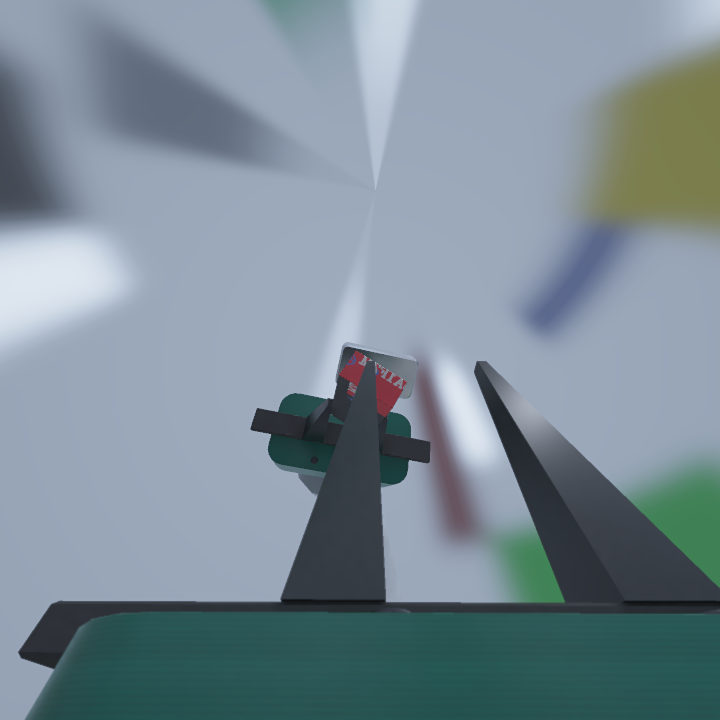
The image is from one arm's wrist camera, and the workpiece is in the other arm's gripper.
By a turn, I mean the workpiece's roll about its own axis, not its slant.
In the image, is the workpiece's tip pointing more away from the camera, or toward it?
Toward
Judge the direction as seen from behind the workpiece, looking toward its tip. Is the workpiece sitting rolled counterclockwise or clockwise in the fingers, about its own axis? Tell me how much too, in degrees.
Counterclockwise, 21.9 degrees
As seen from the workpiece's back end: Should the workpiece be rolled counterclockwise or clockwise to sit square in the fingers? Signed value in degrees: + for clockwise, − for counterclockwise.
21.9
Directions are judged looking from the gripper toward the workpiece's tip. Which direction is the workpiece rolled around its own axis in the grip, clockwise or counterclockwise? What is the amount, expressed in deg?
Counterclockwise, 21.9 degrees
